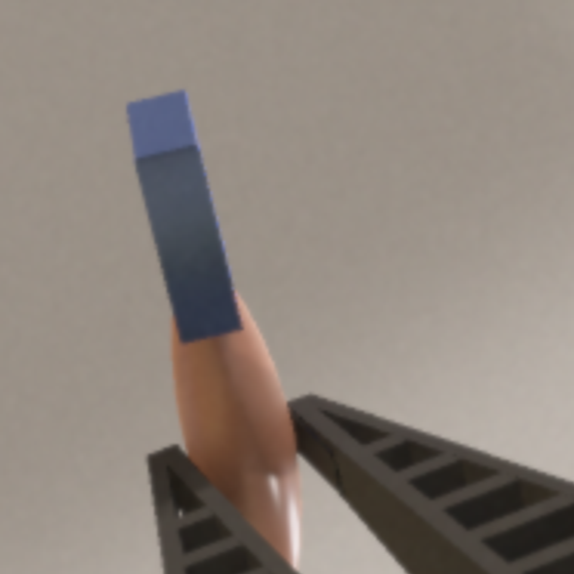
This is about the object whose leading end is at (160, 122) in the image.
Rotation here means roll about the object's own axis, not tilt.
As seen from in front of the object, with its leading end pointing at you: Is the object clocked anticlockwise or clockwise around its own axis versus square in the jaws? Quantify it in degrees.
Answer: Clockwise, 16 deg
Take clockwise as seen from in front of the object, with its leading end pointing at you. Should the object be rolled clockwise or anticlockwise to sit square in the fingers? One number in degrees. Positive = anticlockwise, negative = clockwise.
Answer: 16
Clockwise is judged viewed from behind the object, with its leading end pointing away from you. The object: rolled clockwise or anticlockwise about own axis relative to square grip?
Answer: Anticlockwise
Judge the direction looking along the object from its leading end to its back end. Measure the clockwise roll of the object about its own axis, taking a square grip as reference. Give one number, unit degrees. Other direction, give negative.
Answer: 16
